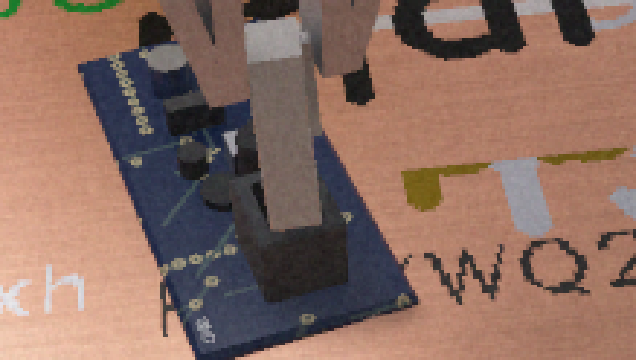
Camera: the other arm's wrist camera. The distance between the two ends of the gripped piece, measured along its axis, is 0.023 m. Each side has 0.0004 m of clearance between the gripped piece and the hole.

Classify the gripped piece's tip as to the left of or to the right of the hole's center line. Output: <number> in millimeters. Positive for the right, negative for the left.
0.9

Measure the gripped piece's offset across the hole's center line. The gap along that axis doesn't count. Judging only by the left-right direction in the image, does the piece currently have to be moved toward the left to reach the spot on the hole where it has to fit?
Yes

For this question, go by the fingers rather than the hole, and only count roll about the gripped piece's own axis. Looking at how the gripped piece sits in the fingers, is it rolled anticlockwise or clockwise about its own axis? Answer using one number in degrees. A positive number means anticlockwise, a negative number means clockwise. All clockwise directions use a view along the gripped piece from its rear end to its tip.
-14

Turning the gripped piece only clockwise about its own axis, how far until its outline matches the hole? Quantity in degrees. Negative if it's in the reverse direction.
-14

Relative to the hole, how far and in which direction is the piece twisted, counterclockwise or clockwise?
It's twisted 14° clockwise.

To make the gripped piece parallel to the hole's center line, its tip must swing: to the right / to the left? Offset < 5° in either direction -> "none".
none

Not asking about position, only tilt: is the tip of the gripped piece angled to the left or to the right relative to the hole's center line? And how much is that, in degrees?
Right, 3°

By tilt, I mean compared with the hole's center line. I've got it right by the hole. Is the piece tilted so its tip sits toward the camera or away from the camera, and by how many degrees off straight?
Tip toward the camera, 11°

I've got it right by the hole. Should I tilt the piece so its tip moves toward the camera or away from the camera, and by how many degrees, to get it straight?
Tip away from the camera, 11°

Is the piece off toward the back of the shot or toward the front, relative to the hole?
Toward the front

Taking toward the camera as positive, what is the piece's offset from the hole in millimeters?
3.1 mm

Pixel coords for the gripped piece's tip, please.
(294, 210)

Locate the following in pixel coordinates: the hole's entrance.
(286, 200)

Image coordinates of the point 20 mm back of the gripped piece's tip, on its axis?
(272, 64)

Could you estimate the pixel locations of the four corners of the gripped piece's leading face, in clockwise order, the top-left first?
(267, 195), (317, 188), (323, 225), (271, 233)

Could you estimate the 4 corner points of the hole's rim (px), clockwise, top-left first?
(248, 184), (301, 169), (326, 217), (272, 232)

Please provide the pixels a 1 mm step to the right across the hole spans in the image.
7.9

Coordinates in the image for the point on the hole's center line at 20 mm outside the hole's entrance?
(276, 72)

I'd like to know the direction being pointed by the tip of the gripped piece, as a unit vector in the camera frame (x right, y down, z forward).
[0.12, 0.77, 0.63]

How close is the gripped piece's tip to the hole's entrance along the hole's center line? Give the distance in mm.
1.1 mm

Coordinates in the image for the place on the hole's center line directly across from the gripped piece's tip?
(286, 194)

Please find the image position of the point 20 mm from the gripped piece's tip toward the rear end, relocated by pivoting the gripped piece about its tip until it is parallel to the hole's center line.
(284, 81)

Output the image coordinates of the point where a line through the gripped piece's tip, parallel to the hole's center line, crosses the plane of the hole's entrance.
(295, 217)
